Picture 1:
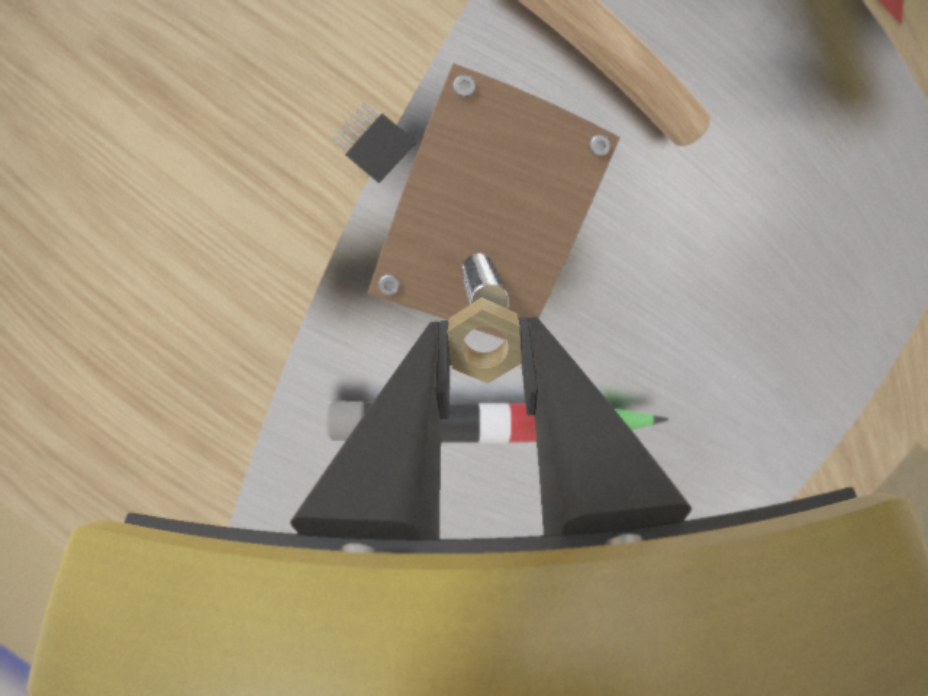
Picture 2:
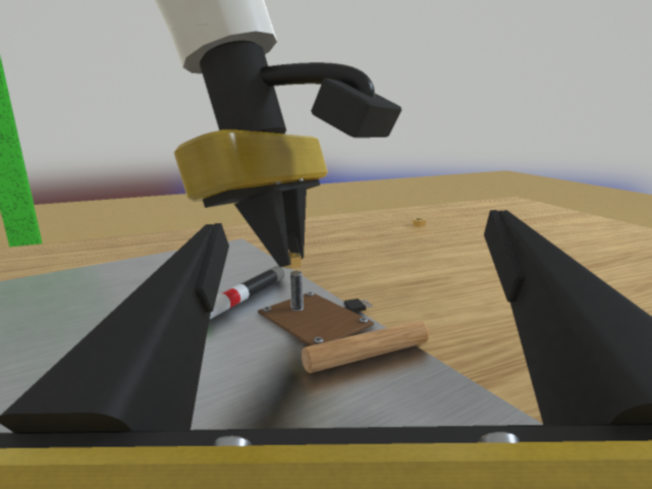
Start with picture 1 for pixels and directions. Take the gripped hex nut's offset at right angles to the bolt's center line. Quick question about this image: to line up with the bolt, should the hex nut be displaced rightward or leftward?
It should be displaced rightward.

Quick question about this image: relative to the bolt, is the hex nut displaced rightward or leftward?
It's displaced leftward.

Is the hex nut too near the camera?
No

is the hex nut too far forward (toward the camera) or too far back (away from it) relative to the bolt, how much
too far back, 5.5 mm

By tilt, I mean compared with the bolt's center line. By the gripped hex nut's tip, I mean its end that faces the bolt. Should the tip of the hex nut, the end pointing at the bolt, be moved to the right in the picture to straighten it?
No

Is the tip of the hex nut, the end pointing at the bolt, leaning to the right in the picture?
Yes

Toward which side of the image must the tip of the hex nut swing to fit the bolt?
Left
